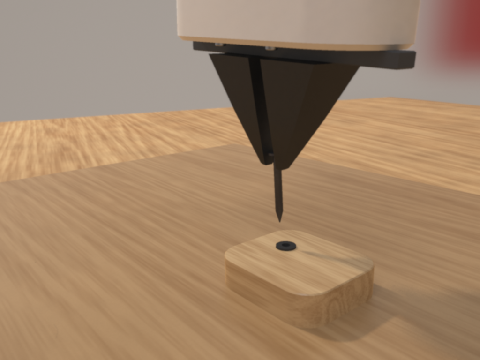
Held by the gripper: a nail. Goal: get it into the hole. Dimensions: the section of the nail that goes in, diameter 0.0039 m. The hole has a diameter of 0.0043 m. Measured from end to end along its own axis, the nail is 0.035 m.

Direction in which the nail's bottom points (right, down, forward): [0.06, 0.98, 0.18]
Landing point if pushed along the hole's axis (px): (279, 243)
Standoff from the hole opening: 11.1 mm
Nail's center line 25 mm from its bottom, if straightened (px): (280, 173)
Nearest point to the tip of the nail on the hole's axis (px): (286, 223)
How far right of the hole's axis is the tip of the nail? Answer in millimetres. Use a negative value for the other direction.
-3.1
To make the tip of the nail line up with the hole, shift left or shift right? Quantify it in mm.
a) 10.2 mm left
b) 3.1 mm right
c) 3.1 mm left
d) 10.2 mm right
b
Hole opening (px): (285, 244)
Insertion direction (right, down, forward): [0.02, 0.96, 0.26]
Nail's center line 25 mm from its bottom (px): (277, 172)
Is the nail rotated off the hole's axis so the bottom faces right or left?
Right
